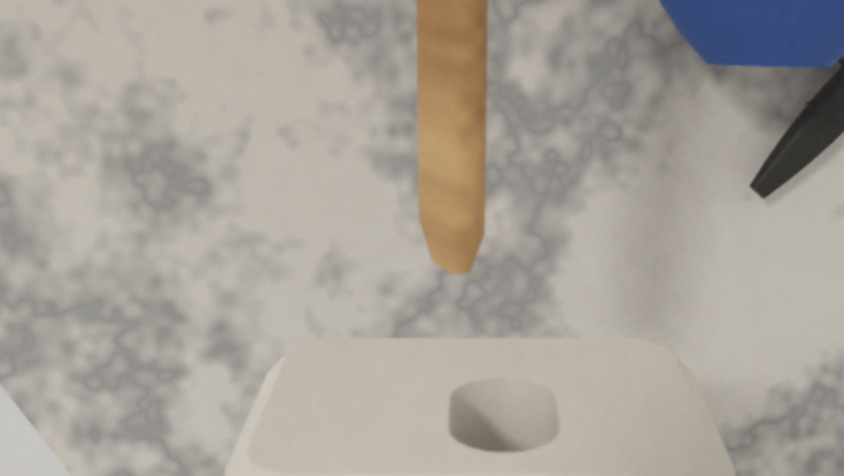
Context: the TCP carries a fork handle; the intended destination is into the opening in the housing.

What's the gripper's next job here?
Roll the fork handle 29° clockwise, as seen from its tail end. Move the fork handle 4.9 mm right and 4.6 mm to the near side. Then push it straight in.
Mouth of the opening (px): (503, 412)
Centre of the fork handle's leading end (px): (450, 265)
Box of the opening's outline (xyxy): [447, 378, 559, 452]
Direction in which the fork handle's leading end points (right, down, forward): [-0.01, 0.94, 0.35]
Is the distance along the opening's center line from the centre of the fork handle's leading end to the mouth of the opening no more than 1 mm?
No
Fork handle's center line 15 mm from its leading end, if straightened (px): (449, 105)
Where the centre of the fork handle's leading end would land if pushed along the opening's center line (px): (452, 392)
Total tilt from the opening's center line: 1°
